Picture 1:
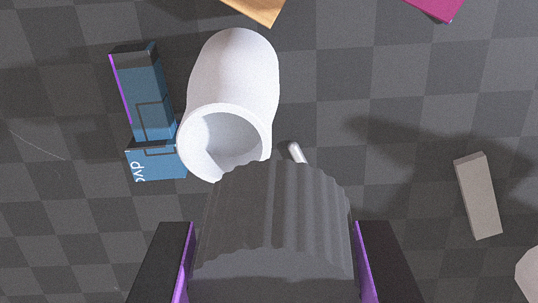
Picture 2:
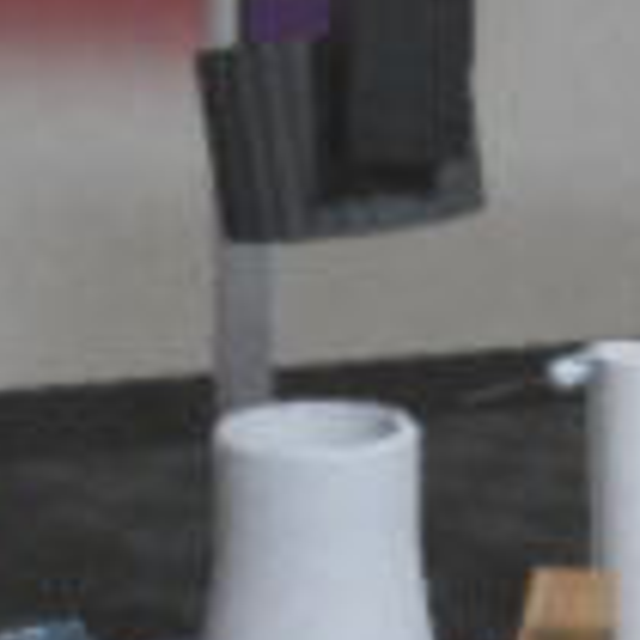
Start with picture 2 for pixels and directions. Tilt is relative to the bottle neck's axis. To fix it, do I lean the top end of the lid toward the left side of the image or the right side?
Right side
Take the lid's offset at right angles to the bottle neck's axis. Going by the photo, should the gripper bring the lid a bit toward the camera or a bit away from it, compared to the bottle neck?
A bit away from the camera, 20 mm.
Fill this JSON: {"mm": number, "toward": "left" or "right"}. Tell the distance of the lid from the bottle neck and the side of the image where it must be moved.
{"mm": 7, "toward": "left"}
